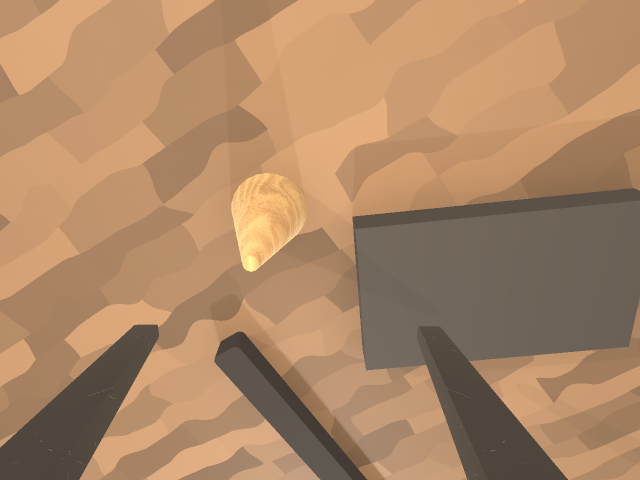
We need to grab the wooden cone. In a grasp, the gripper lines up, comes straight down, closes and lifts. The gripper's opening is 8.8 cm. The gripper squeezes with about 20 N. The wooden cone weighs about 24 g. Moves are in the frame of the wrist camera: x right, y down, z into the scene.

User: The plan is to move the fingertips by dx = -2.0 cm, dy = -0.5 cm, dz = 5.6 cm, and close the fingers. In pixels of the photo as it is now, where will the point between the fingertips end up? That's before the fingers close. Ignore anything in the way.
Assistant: (256, 293)

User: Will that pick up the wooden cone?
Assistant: No

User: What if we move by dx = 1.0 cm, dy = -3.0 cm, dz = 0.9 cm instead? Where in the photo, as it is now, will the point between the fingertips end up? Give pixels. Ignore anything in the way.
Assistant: (317, 241)

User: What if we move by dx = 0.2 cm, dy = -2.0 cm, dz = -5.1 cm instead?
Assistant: (276, 289)

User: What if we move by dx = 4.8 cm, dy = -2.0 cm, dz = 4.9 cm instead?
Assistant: (399, 263)

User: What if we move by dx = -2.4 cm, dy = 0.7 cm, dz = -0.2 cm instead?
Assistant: (217, 353)
